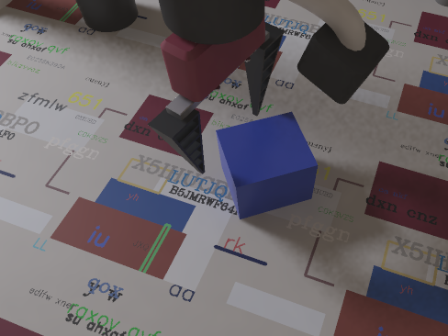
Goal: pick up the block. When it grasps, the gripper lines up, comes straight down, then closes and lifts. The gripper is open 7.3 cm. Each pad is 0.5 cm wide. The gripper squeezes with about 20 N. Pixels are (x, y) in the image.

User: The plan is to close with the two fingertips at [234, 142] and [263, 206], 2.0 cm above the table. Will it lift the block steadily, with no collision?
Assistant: Yes
